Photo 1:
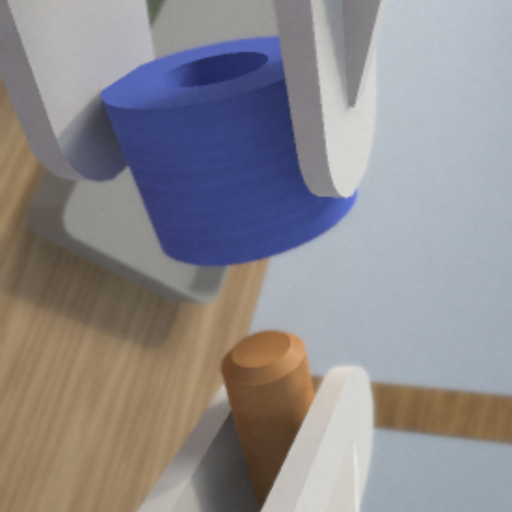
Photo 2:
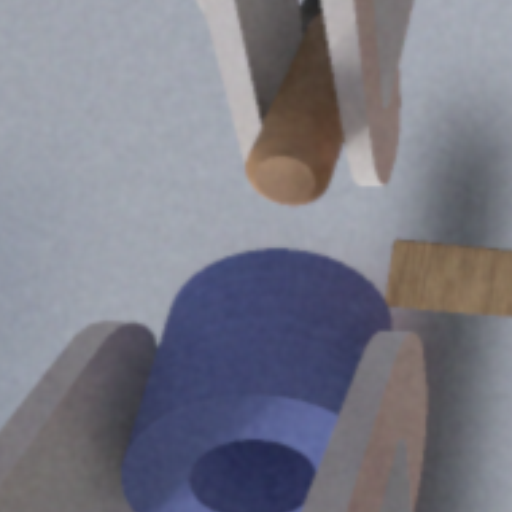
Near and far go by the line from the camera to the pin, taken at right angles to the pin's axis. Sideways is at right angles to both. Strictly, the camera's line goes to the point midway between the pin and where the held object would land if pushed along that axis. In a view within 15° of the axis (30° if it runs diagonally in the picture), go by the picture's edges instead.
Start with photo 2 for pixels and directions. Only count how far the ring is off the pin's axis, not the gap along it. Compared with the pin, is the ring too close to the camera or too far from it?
Too far
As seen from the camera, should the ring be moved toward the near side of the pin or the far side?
near
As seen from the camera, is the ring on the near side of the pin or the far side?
far
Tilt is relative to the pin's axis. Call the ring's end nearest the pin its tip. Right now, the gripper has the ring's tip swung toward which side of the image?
Left
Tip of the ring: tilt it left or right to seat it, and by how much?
Right by 6.3°
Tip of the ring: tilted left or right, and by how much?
Left by 6.3°
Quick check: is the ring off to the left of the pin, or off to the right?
It's off to the right.
